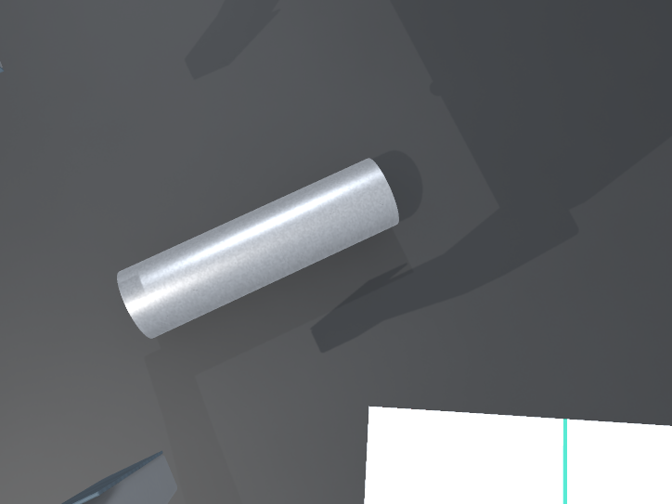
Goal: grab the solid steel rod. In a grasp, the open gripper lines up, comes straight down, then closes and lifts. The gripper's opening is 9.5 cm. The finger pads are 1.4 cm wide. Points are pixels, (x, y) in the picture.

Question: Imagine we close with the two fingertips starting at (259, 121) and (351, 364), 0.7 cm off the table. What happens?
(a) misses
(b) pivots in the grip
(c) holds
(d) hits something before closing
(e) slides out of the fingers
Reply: c
